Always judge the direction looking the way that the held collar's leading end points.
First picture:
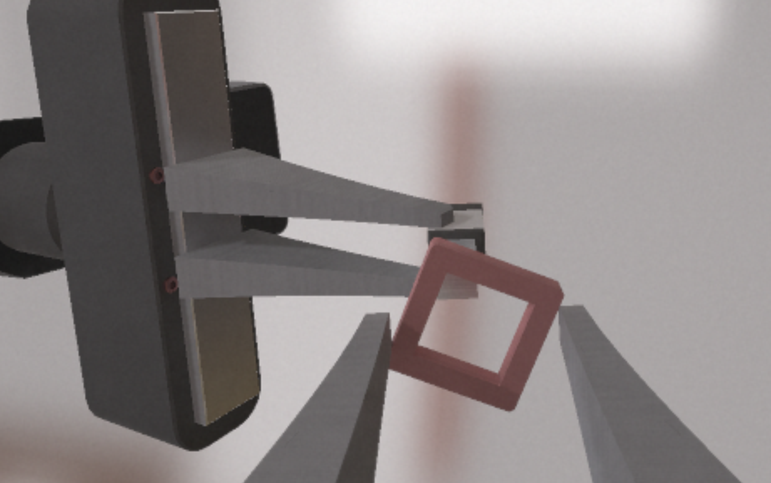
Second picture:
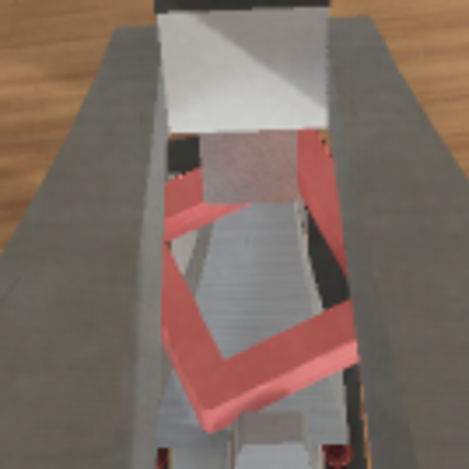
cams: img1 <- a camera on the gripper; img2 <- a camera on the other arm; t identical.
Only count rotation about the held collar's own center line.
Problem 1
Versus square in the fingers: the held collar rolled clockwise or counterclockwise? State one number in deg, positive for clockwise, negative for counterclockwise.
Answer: 24

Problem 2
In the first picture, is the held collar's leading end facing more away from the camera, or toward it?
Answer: Away
